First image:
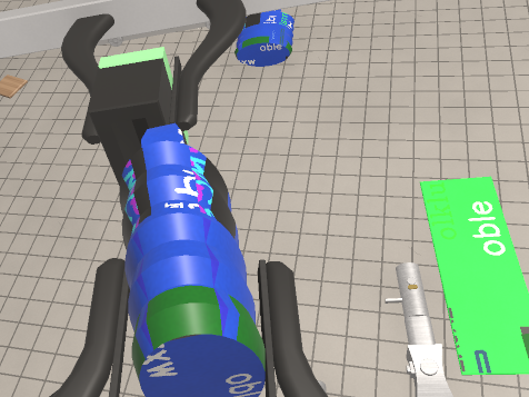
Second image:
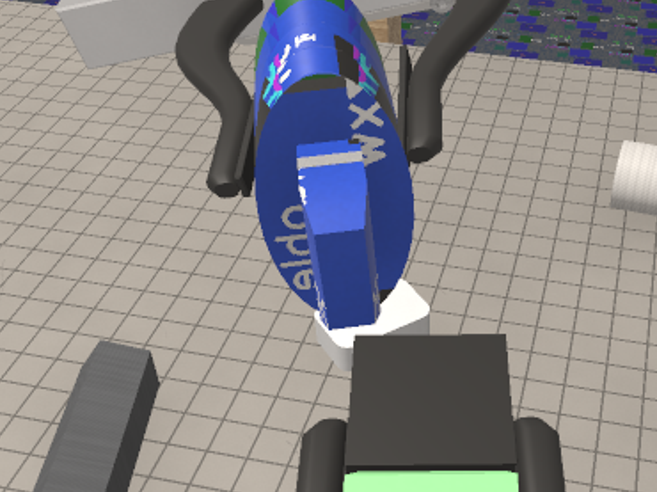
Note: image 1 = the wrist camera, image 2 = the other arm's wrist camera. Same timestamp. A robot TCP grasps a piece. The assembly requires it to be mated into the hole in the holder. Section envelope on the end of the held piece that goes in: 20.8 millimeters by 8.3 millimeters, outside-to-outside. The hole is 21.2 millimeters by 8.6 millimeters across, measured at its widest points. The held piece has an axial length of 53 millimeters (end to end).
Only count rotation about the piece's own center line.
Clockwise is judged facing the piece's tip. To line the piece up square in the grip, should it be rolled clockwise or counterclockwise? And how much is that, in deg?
counterclockwise, 10°
